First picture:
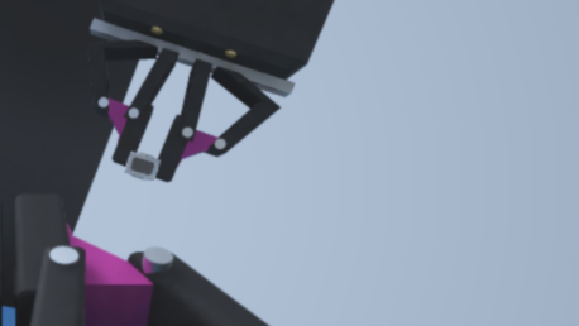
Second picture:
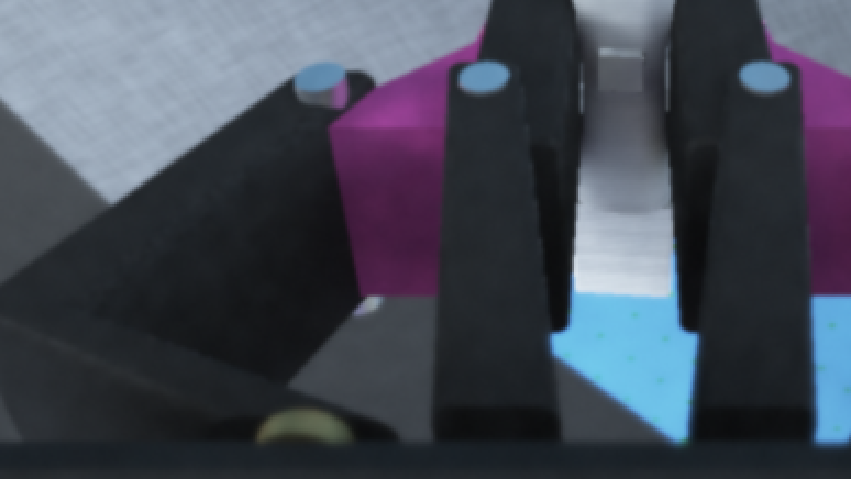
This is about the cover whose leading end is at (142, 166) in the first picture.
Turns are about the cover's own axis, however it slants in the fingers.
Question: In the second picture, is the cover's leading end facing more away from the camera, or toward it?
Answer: Away
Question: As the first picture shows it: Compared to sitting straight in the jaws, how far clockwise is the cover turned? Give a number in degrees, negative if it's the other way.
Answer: -4
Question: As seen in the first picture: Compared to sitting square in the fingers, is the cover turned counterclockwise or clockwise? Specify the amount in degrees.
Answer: Counterclockwise, 4°
